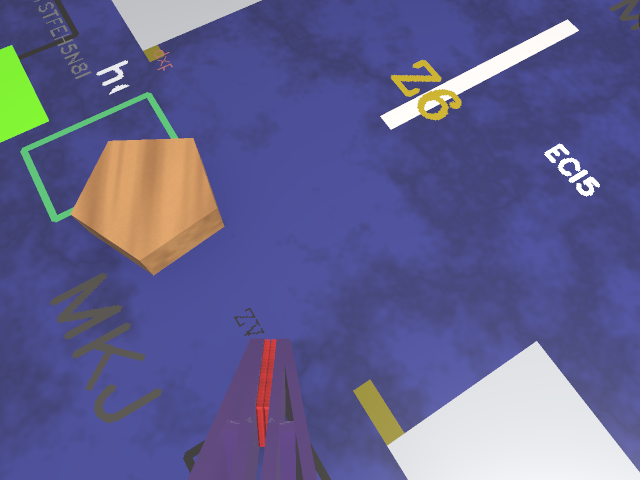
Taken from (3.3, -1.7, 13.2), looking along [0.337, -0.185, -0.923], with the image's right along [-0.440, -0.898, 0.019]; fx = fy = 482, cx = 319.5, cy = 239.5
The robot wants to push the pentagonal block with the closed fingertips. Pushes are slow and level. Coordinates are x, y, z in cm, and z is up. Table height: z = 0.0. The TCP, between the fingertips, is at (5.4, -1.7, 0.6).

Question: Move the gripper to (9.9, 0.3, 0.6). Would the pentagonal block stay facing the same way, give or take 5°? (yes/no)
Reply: no
